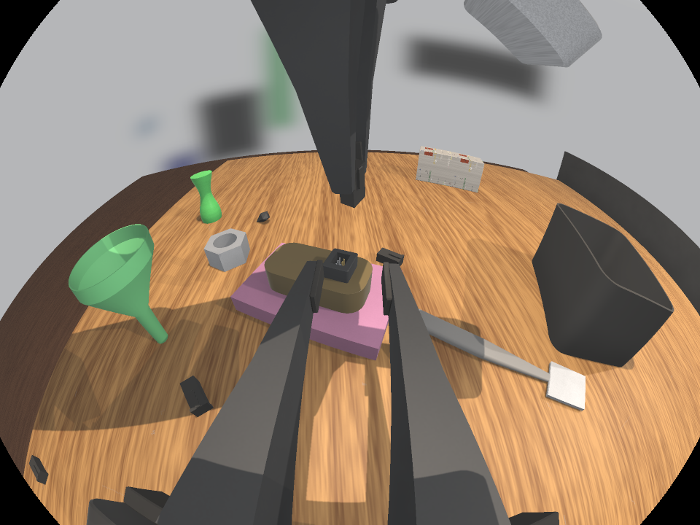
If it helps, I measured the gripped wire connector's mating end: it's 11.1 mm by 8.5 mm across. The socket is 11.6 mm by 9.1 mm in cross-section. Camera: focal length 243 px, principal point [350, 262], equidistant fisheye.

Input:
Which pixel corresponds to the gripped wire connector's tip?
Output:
[353, 200]

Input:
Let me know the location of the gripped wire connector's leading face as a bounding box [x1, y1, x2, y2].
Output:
[340, 192, 365, 208]

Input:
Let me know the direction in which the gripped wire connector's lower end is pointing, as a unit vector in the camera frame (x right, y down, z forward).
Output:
[0.07, 0.58, 0.81]

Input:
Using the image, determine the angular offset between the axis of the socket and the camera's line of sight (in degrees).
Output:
52°

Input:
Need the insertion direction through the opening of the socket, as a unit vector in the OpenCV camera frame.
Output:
[-0.02, 0.78, 0.63]

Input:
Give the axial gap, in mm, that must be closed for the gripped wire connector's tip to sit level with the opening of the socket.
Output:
41 mm

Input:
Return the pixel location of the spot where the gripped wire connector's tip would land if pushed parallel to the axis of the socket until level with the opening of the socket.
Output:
[351, 261]

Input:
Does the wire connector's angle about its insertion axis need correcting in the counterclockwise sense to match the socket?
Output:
Yes.

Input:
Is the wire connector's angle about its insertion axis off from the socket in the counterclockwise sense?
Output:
No.

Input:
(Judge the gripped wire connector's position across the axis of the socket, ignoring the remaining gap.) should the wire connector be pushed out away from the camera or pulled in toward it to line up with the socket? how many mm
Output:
pushed out away from the camera, 2 mm

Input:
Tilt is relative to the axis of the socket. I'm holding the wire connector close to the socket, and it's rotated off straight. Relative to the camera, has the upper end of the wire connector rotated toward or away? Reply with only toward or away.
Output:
toward

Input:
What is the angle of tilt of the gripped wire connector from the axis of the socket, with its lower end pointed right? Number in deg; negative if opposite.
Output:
+5

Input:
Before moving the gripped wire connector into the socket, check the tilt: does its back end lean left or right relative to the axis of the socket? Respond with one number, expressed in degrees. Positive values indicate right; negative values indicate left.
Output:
-5

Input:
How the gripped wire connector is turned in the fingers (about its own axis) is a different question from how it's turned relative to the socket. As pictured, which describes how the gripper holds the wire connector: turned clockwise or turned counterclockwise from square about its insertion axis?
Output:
It's held turned clockwise from square.

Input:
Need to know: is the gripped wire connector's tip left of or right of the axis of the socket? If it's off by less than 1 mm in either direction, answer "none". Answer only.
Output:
Right

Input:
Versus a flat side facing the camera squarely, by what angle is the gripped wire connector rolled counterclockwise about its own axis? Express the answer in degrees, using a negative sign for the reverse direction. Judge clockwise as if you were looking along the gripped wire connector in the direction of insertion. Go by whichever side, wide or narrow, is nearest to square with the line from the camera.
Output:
-35
